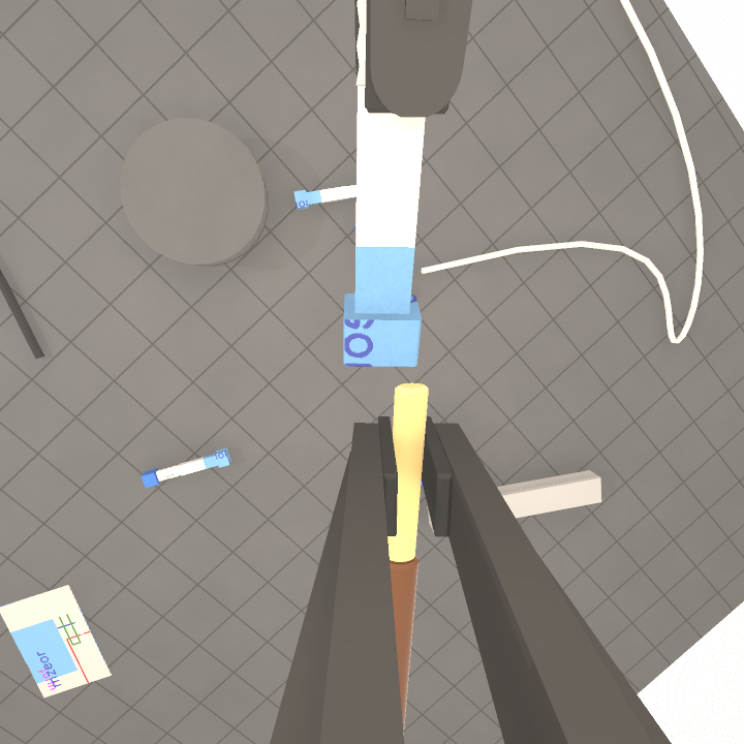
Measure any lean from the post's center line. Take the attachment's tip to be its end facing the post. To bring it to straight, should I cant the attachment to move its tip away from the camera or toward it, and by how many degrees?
Tip toward the camera, 9°
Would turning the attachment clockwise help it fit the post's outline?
No.
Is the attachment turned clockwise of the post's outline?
Yes.
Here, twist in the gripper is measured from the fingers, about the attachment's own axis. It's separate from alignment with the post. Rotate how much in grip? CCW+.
+4°
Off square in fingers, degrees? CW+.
+4°
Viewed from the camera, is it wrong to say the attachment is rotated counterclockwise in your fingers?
Yes
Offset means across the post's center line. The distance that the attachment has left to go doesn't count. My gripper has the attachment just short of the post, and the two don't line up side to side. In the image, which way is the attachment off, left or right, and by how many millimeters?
Left, 5.2 mm
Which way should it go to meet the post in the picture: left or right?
Right
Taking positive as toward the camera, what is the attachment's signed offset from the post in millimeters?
-7.3 mm
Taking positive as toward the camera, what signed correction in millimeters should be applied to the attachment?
+7.3 mm
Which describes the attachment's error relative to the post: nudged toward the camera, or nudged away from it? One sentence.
It's nudged away from the camera.
